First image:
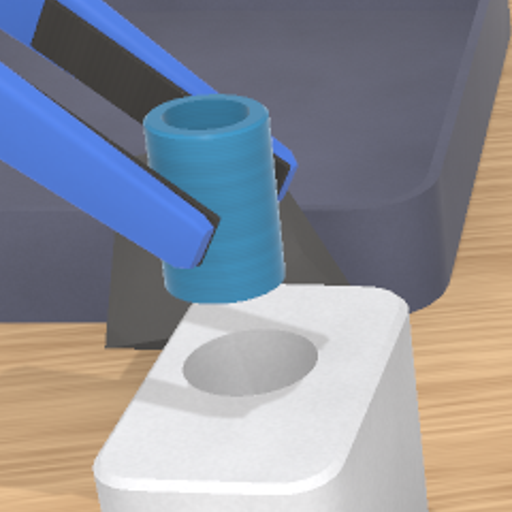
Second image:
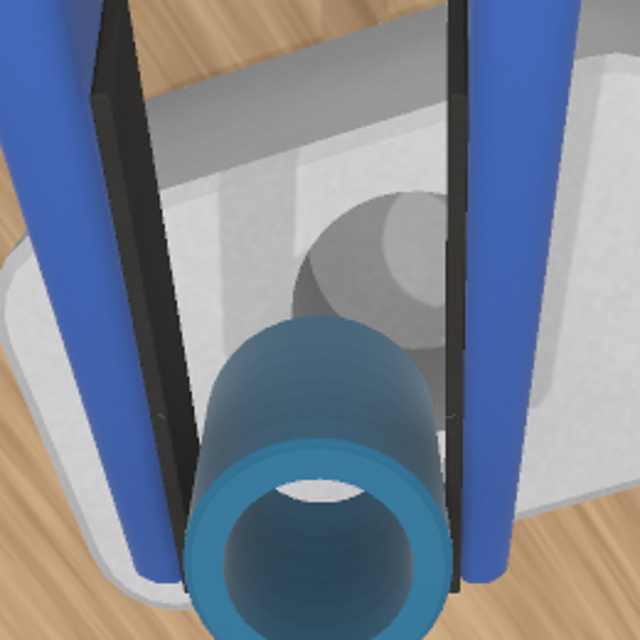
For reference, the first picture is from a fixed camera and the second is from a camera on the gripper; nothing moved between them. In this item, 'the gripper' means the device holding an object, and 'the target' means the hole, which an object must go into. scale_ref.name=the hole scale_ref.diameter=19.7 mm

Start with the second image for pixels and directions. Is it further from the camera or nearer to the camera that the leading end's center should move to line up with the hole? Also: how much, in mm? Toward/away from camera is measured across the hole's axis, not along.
nearer, 3.4 mm
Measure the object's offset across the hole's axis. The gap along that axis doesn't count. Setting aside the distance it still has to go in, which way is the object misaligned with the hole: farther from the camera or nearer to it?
Farther
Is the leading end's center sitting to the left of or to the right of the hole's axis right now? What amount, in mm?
left, 6.4 mm
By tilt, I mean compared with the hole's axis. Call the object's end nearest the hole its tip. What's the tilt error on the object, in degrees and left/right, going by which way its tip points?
2.6° left
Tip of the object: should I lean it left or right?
Right.
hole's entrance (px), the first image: [250, 361]
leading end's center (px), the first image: [225, 278]
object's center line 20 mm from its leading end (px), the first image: [209, 145]
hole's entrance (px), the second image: [415, 316]
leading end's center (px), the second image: [320, 427]
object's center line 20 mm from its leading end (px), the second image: [319, 538]
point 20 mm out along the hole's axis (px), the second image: [413, 401]
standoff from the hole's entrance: 17.9 mm
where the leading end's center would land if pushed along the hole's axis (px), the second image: [332, 349]
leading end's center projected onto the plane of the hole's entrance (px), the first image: [241, 386]
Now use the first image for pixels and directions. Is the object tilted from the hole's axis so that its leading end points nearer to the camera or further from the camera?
nearer
